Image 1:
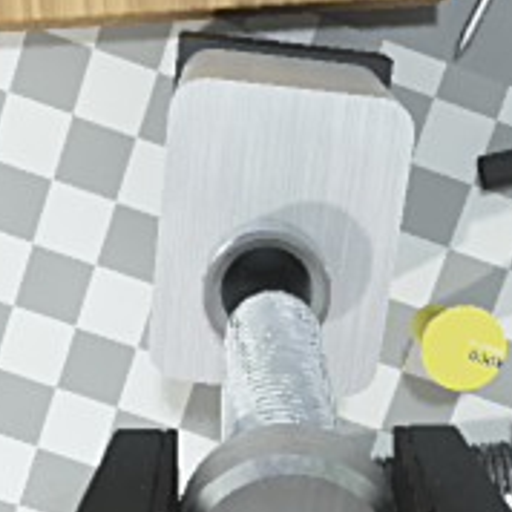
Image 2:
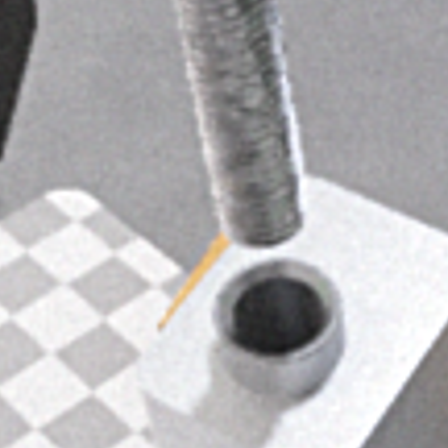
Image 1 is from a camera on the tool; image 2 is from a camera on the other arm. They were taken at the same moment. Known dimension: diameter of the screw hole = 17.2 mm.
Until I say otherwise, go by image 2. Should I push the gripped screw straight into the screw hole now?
Yes. It's lined up and straight, so push it straight in.

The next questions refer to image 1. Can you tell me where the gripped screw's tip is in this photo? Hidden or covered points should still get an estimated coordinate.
(272, 336)

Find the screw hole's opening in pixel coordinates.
(266, 294)

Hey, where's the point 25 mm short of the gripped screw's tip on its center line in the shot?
(276, 385)

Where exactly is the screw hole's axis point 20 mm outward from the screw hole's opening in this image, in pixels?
(269, 325)

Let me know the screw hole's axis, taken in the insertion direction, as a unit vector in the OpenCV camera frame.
[0.00, -0.38, 0.93]

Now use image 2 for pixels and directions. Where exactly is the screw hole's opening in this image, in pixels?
(276, 308)

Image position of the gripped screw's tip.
(263, 215)

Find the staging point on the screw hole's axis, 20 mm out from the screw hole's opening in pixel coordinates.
(264, 238)

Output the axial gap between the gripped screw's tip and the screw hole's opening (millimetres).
26.4

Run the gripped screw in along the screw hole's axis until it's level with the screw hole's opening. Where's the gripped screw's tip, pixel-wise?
(279, 309)

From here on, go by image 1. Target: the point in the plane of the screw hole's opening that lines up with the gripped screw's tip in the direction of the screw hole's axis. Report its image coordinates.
(269, 294)
